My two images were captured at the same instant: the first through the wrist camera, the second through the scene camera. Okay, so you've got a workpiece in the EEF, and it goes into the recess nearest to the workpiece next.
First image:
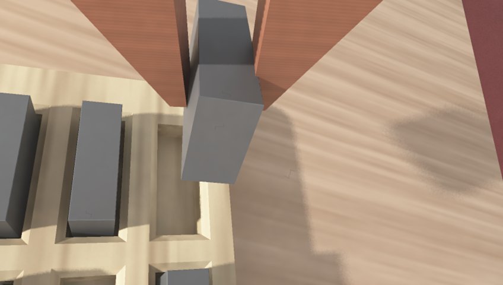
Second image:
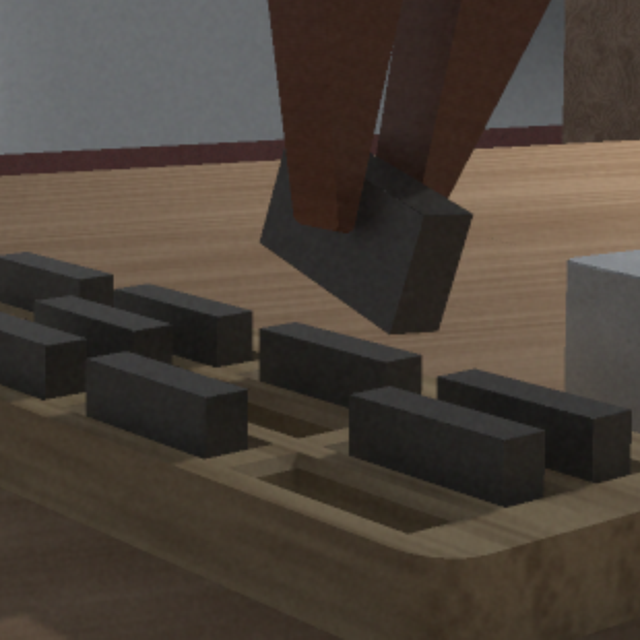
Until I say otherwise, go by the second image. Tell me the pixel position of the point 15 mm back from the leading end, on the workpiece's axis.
(369, 201)

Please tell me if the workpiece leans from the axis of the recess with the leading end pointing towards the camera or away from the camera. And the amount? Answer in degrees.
9.9 degrees away

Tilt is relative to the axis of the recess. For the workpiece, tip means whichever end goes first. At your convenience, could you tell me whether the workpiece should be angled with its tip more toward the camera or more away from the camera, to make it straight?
Toward

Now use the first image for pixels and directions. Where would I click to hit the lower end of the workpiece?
(206, 123)

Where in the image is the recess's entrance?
(179, 173)

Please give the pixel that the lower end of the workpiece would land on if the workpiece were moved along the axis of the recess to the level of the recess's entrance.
(179, 178)

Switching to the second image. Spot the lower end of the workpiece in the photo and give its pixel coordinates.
(345, 285)

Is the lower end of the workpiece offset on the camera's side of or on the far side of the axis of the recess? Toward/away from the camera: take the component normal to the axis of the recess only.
far side

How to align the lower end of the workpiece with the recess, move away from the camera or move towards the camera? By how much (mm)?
1.0 mm towards

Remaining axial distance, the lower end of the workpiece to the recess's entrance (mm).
33.4 mm

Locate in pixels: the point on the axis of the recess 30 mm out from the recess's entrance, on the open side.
(351, 308)

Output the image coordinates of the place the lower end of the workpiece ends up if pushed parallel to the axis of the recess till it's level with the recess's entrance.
(343, 487)

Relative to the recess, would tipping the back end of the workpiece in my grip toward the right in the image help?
No

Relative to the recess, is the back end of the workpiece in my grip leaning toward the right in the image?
Yes

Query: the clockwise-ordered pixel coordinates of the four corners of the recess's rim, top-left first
(244, 469), (298, 456), (462, 513), (406, 528)

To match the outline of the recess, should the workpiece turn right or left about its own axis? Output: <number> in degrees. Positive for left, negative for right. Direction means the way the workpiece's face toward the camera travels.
-5.0

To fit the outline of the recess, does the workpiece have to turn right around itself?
yes

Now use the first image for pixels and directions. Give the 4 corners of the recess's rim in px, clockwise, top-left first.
(158, 120), (198, 123), (203, 232), (157, 233)

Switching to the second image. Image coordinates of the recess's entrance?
(349, 490)

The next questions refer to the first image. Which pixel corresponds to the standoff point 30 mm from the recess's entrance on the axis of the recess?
(202, 125)
